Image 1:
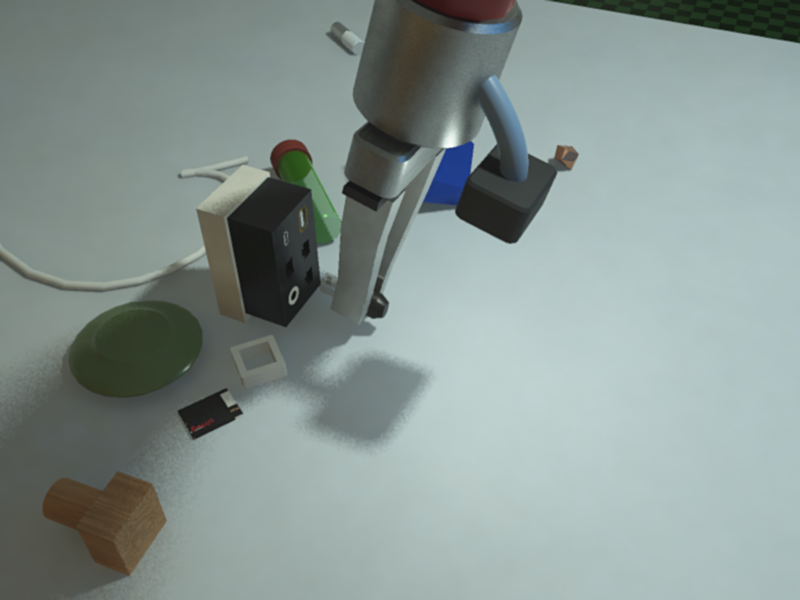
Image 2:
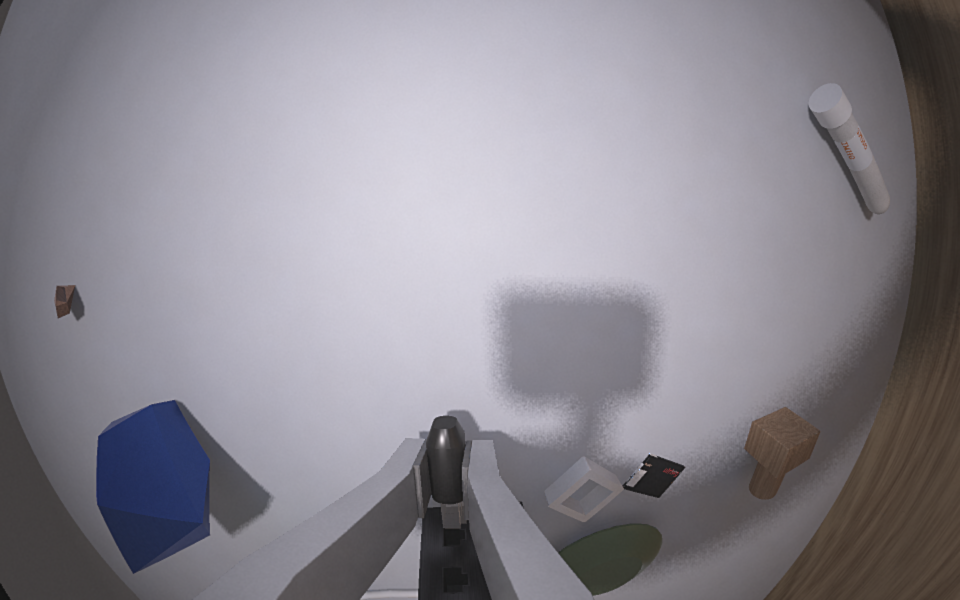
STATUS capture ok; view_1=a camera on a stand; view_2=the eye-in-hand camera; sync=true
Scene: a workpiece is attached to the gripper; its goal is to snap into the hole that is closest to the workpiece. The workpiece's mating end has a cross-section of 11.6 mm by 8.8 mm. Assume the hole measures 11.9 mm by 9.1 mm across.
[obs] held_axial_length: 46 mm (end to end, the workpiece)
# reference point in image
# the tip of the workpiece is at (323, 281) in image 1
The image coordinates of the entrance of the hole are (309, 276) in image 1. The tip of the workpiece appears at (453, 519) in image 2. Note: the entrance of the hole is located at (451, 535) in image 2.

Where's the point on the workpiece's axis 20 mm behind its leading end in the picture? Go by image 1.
(350, 294)

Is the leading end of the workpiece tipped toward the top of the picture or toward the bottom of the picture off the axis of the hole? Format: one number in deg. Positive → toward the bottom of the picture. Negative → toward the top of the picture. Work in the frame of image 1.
-6

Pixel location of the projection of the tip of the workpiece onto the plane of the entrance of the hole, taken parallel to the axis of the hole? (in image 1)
(308, 276)

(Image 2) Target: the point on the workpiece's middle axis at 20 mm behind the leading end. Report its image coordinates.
(449, 481)

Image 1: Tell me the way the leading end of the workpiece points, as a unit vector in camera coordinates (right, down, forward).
[-0.89, -0.40, 0.21]

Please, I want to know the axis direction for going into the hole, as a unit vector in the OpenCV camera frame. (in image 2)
[0.02, 0.97, 0.23]

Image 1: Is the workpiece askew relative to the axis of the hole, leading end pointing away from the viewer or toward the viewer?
toward

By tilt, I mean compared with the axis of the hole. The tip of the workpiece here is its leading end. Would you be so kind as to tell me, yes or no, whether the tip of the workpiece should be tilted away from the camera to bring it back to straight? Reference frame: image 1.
Yes

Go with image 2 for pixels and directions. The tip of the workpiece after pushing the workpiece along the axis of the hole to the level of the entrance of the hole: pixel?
(455, 535)

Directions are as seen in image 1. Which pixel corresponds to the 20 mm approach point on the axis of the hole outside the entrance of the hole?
(336, 284)

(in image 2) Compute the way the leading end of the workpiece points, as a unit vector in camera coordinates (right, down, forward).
[0.03, 1.00, 0.08]

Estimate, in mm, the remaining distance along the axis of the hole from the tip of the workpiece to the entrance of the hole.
11.4 mm

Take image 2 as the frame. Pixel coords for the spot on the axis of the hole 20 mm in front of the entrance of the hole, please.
(447, 505)

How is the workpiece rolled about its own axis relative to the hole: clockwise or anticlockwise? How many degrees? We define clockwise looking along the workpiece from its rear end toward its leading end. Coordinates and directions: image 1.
6 deg clockwise

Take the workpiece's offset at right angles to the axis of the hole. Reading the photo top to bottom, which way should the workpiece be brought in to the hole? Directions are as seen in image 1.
Toward the top

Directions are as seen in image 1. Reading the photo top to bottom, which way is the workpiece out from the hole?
Toward the bottom
